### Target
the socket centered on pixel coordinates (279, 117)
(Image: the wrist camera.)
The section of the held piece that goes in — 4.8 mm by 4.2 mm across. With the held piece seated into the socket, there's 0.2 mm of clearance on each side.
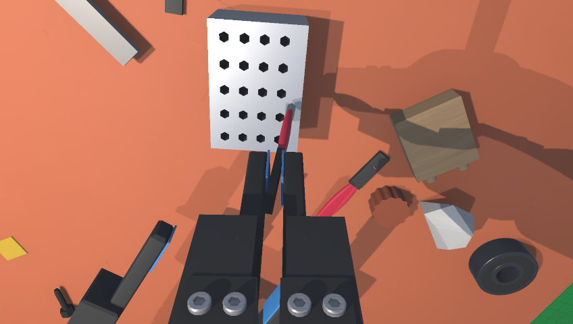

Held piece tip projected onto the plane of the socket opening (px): x=291, y=103
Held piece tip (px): x=291, y=107
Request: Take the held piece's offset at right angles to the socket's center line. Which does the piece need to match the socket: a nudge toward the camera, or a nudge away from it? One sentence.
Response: It needs a nudge away from the camera.
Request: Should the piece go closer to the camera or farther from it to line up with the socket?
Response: Farther
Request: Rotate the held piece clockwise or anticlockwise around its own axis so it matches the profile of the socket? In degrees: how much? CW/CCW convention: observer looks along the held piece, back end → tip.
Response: Hard to tell from this view: somewhere between 9 degrees clockwise and 20 degrees anticlockwise. A closer look or another angle would help.
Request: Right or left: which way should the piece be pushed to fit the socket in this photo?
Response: It should be pushed to the left.
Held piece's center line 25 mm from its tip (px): x=285, y=131
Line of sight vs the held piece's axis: 27 degrees
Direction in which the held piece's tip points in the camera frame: [0.11, -0.57, 0.81]
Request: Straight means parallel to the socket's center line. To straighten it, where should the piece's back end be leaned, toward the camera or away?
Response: It should be leaned toward the camera.
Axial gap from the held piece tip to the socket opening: 5.7 mm
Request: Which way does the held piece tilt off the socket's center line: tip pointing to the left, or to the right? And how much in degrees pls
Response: 7 degrees right
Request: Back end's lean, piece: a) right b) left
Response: b
